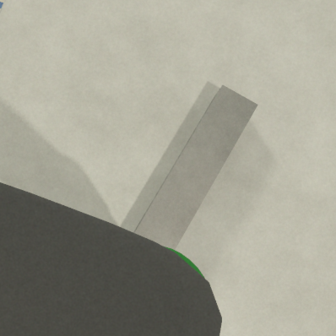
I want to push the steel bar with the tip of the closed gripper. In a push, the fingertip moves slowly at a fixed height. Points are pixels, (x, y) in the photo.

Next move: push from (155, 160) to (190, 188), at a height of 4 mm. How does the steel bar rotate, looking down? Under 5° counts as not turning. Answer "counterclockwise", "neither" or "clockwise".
neither
